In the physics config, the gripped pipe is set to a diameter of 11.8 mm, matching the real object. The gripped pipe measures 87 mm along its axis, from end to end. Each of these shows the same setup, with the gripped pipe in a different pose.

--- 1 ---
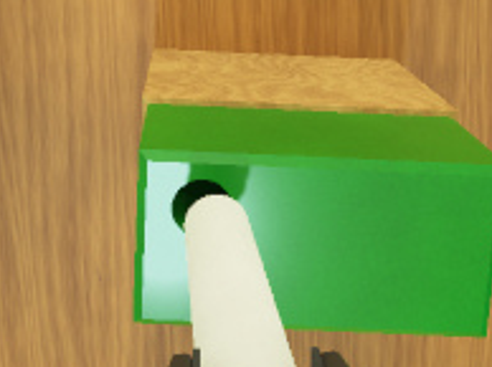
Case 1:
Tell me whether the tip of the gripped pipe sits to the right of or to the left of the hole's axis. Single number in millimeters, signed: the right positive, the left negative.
+3

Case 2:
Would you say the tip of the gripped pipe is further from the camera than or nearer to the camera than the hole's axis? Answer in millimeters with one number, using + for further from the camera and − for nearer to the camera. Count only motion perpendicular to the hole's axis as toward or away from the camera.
-1

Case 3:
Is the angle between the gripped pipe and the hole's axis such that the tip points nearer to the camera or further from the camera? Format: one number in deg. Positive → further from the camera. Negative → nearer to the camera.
+3

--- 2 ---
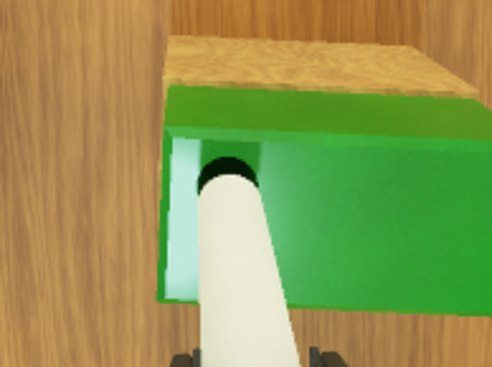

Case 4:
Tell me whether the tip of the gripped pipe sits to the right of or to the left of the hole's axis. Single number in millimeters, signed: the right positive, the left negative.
0

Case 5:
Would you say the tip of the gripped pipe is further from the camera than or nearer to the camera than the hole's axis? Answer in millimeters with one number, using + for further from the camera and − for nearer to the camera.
0

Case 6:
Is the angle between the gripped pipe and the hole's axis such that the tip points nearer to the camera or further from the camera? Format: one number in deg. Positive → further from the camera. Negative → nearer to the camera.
0

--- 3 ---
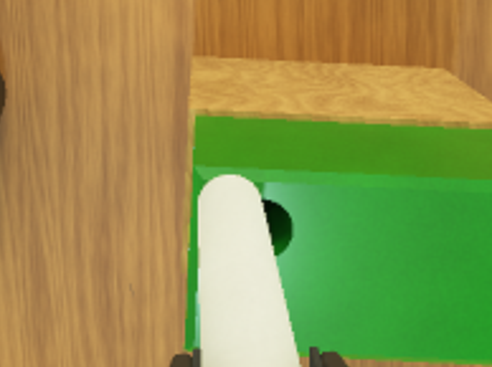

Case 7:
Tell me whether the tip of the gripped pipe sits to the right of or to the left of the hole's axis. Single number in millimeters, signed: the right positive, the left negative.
-5

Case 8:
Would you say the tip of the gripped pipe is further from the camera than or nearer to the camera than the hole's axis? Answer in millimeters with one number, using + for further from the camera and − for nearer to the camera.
-6

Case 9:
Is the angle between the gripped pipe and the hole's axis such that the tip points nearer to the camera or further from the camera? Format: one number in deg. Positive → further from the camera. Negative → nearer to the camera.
0

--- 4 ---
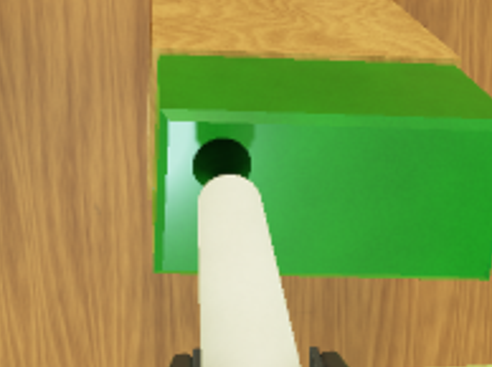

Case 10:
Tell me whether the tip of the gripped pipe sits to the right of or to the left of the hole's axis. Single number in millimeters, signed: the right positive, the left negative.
0

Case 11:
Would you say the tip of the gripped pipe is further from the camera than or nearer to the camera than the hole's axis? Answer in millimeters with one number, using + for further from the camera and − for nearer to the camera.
0

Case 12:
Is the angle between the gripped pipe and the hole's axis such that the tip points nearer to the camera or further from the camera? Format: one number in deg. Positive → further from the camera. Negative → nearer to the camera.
+7

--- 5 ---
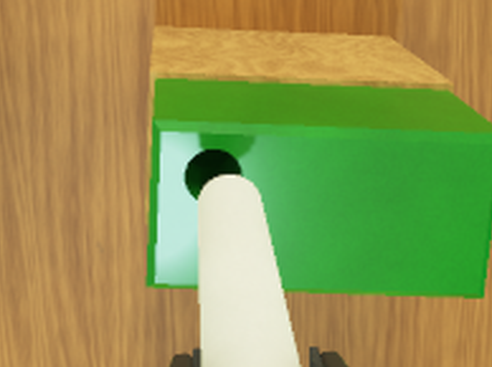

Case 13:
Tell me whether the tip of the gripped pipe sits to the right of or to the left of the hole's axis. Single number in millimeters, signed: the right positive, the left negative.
+2

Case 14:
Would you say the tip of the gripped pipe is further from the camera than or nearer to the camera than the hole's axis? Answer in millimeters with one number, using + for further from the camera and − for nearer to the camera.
-1

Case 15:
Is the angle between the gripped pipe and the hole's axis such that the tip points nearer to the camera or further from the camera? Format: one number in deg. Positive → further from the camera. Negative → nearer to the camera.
+1

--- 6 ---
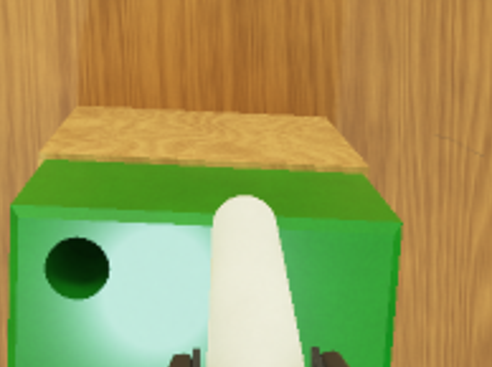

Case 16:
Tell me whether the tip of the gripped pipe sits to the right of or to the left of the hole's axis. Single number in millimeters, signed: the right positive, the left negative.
+30

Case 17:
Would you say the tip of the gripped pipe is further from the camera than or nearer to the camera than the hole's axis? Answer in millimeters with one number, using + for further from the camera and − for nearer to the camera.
-11

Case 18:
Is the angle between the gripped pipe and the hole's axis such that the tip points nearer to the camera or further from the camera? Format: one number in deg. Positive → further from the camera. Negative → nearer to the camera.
-1

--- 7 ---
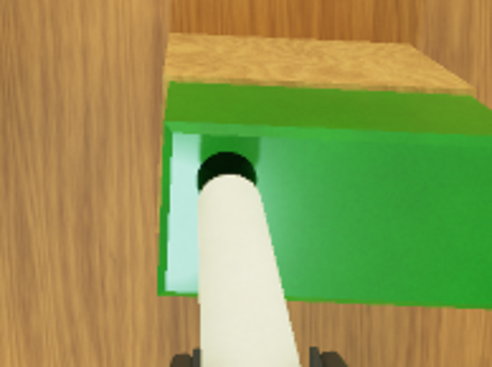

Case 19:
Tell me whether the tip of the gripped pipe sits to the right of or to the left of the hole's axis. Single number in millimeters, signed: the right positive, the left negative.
0

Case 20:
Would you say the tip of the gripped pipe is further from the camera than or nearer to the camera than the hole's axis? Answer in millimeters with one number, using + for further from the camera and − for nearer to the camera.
0

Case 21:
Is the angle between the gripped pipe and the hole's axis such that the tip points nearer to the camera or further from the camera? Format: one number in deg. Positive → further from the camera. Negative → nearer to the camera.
0

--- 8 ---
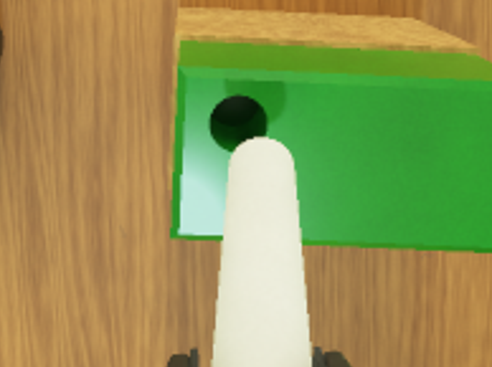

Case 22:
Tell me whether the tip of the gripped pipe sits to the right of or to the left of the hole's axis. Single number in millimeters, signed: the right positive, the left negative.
+3

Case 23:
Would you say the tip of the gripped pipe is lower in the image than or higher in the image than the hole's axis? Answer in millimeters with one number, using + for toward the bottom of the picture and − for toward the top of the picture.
+3

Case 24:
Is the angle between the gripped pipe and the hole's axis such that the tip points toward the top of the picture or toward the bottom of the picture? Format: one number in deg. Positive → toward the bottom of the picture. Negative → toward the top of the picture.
-7
